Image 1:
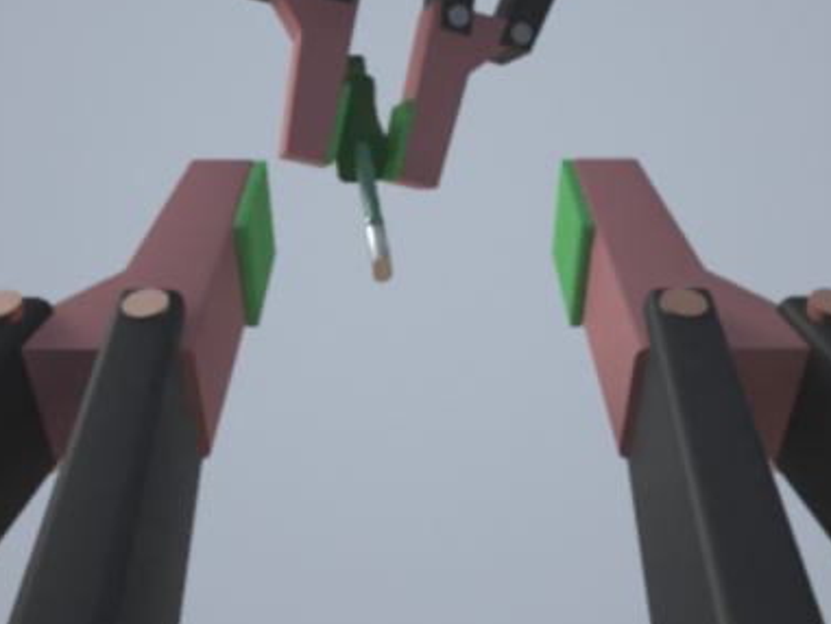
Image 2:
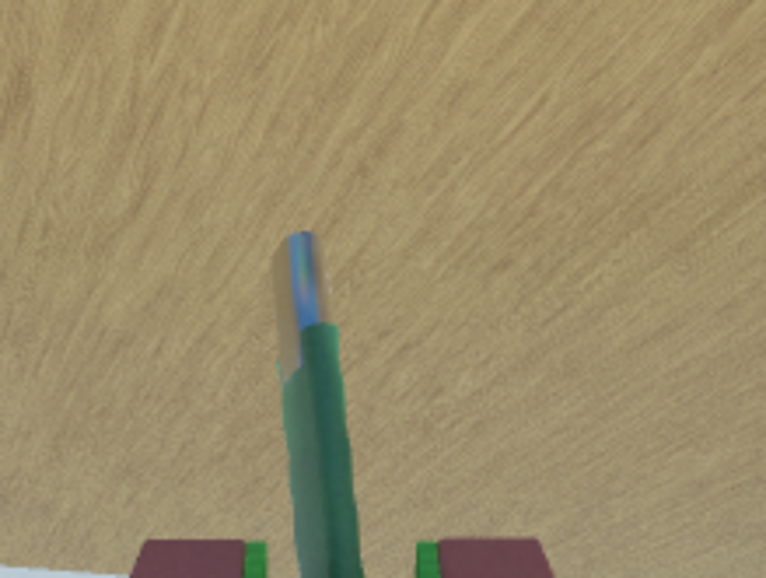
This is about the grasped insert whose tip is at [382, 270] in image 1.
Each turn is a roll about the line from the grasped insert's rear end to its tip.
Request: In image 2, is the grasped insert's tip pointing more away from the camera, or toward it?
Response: Away

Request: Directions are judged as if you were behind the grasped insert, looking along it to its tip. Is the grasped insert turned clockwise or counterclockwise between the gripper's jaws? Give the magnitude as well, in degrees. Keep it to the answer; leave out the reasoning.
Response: Clockwise, 19°

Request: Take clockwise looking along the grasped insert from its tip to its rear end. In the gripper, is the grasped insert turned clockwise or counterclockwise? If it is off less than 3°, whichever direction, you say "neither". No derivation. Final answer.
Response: Counterclockwise

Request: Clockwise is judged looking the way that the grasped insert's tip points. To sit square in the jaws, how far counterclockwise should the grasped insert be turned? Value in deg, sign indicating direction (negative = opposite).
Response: 19

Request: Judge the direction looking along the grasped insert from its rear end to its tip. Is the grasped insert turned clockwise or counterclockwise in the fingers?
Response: Clockwise
